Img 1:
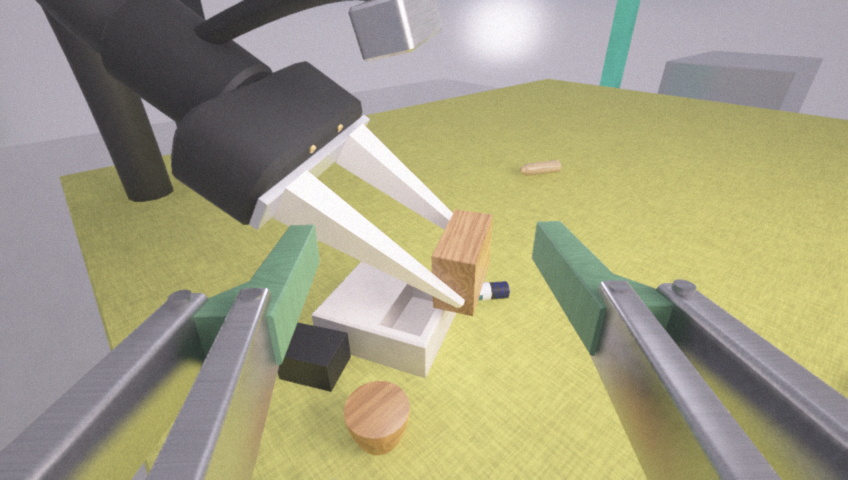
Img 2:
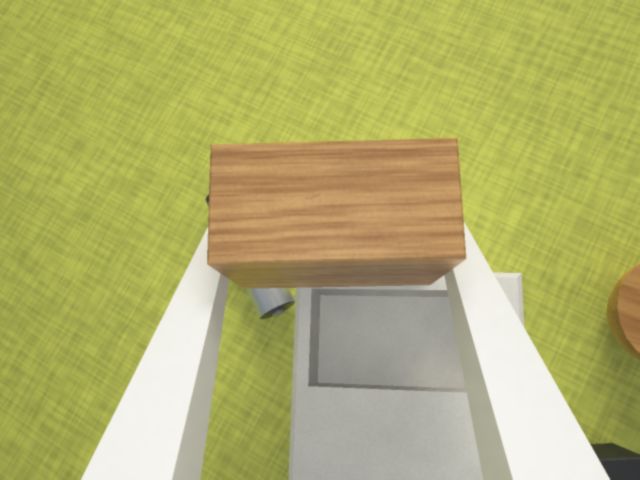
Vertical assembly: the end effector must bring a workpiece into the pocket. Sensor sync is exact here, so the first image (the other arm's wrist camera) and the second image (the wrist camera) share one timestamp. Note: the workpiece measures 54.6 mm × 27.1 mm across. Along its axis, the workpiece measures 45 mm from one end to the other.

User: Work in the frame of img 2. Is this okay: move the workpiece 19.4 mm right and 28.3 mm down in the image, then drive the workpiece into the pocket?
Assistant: No. Tilt the workpiece's top 6 degrees left, pivoting on its bottom. Turn it 3 degrees clockwise, as seen from its top. Then make that move, and guide it straight in.
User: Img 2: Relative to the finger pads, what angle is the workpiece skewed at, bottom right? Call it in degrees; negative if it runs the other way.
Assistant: 0
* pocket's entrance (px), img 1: (415, 303)
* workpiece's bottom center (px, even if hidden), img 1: (462, 284)
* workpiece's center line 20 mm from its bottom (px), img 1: (463, 263)
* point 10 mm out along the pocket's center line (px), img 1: (415, 292)
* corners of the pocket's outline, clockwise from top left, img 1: (412, 276), (448, 285), (420, 336), (378, 324)
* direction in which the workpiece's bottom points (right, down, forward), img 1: [0.04, 0.81, 0.59]
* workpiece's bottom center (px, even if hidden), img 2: (335, 242)
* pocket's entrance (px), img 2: (403, 338)
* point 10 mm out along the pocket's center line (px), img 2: (404, 338)
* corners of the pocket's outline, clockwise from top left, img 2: (311, 288), (501, 290), (505, 394), (308, 386)
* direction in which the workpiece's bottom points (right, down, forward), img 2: [0.03, 0.21, 0.98]
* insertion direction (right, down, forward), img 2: [0.14, 0.21, 0.97]
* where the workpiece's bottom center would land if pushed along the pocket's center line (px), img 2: (338, 248)
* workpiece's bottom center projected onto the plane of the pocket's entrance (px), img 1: (462, 295)
